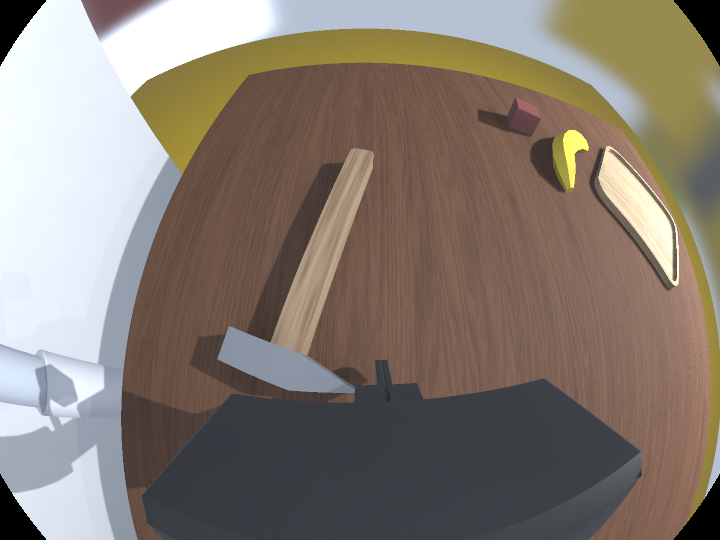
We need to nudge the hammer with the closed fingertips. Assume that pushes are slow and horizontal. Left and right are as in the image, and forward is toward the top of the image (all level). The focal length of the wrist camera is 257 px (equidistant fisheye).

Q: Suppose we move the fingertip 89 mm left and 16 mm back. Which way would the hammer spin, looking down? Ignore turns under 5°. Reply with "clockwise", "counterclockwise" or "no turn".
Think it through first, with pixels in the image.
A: The push goes from (381, 368) to (244, 385).
In the image, it goes mostly left.
The center of mass is at (284, 348).
The push's line passes below the center of mass.
Pushing left, below the center of mass, turns it clockwise.
Answer: clockwise

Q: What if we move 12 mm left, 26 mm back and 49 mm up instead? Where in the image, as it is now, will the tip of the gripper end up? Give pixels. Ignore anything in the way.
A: (359, 425)

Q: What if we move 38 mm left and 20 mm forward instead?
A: (320, 337)

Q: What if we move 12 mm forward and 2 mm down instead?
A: (380, 350)
